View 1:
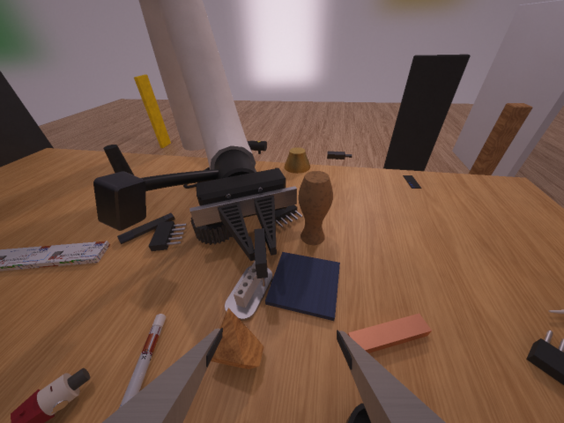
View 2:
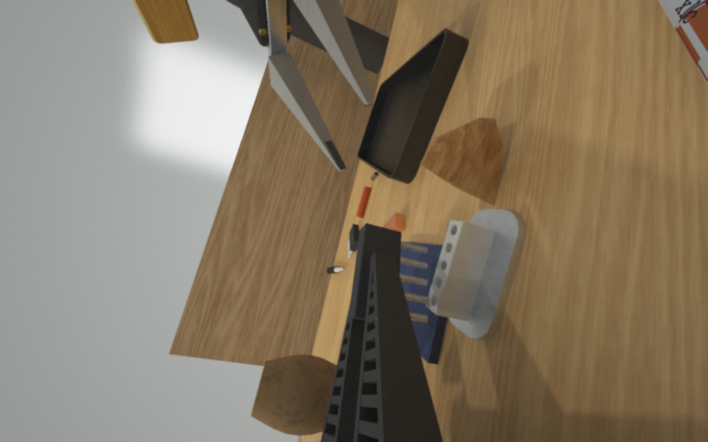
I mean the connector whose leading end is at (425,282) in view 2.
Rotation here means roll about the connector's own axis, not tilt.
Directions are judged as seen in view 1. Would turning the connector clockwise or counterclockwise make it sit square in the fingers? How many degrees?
counterclockwise, 11.7 degrees

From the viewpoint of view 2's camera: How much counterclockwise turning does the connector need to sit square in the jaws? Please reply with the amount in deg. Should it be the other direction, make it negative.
11.7

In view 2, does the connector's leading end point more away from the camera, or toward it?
away
